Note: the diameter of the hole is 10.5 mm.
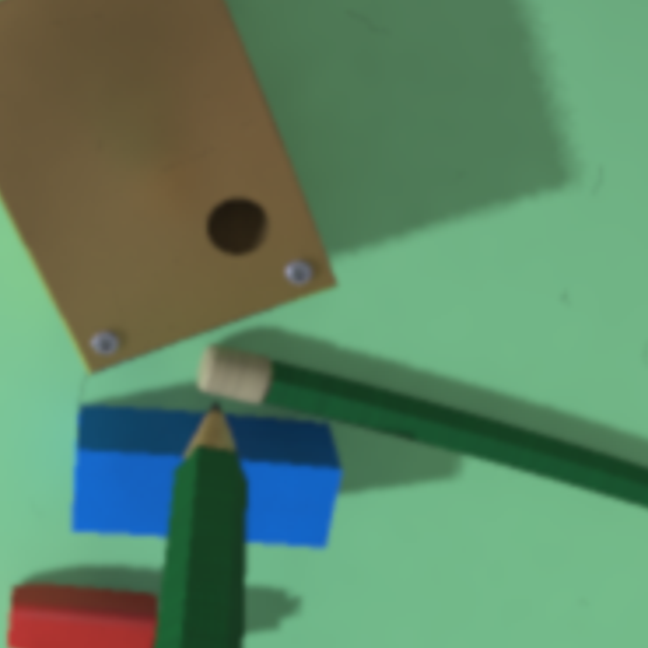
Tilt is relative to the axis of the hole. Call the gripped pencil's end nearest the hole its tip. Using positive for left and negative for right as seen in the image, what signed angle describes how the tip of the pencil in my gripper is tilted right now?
-6°

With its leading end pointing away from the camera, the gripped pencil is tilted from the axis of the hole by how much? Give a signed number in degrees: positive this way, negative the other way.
1

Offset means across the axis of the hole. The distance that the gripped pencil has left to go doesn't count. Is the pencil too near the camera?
No

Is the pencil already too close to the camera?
No

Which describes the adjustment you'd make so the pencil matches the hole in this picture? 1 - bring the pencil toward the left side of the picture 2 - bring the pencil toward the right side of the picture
2

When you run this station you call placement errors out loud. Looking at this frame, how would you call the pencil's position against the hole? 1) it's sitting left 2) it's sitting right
1

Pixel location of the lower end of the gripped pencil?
(216, 404)

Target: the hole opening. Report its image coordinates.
(237, 226)

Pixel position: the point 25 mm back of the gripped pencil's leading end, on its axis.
(210, 495)

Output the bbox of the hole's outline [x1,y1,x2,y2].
[206, 197, 269, 255]

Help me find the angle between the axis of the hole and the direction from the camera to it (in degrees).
21

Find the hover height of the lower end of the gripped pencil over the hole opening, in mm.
40.6

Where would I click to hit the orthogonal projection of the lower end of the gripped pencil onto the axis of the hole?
(262, 328)

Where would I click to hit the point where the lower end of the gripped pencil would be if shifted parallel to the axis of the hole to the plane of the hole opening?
(199, 293)
